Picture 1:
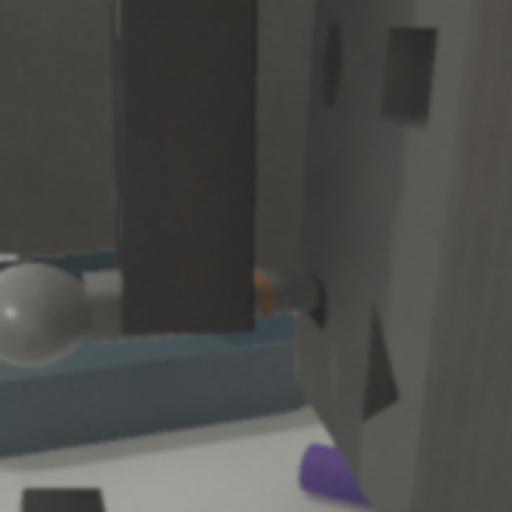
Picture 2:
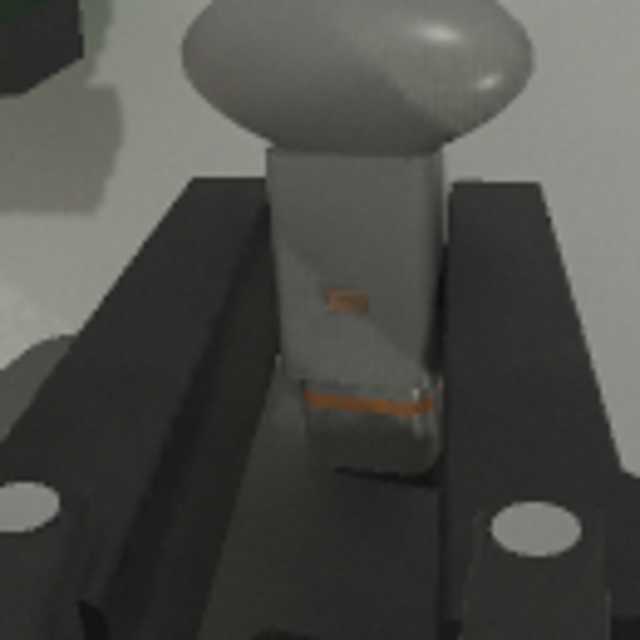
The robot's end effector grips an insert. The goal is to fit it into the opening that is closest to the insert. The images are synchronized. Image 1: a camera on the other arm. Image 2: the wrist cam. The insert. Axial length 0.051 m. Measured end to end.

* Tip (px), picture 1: (306,286)
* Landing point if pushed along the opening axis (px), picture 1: (319,286)
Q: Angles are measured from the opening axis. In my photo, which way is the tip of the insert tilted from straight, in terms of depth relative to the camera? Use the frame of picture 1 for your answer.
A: Away from the camera
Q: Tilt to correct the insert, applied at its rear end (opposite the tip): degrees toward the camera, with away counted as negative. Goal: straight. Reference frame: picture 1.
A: -1.9°
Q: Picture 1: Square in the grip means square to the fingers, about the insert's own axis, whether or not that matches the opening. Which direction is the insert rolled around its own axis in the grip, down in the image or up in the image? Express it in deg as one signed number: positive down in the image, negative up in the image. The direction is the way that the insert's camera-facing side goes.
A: 12.9
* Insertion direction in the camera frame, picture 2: [-0.02, 0.95, 0.31]
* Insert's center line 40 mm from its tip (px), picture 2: (351,77)
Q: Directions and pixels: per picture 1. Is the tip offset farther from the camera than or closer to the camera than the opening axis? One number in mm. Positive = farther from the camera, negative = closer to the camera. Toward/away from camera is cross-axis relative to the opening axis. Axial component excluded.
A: -2.9
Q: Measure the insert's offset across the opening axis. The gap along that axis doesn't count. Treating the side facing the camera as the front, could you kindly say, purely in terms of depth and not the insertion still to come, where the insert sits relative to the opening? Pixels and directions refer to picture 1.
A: In front of it
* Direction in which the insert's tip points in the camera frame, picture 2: [0.01, 0.97, 0.24]
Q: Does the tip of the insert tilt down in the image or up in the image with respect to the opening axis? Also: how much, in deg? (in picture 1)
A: Up, 4.4°
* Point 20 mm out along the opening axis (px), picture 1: (186,301)
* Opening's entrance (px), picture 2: (400,465)
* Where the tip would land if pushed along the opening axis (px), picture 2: (371,474)
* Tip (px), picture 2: (371,459)
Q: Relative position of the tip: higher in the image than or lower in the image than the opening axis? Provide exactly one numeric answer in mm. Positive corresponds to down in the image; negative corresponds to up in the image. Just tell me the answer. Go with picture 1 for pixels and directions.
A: -2.0
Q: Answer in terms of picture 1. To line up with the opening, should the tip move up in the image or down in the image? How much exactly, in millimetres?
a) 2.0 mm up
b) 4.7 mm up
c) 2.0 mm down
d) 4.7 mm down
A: c
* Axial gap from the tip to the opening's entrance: 2.0 mm
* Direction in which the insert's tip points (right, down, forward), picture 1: [1.00, -0.10, 0.02]
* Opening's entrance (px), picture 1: (315,299)
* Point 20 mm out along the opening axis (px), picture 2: (398,296)
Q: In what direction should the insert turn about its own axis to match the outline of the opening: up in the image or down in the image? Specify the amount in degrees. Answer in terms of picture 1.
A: Down, 1.8°
